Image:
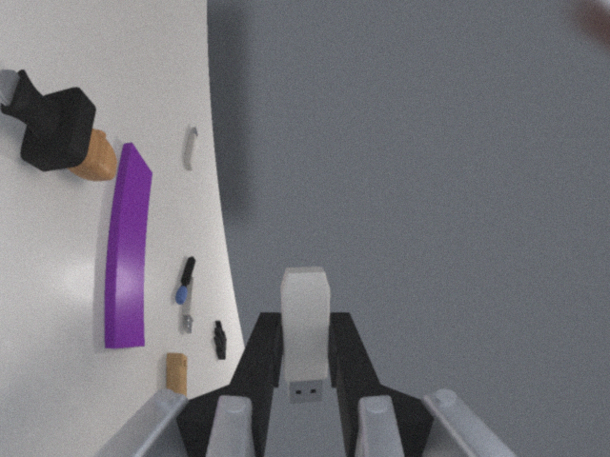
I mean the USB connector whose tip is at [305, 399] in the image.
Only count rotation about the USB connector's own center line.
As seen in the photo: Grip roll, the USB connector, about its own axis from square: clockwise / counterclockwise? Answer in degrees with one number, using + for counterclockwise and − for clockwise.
7
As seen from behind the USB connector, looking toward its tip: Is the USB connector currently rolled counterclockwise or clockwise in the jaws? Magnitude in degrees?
7° counterclockwise
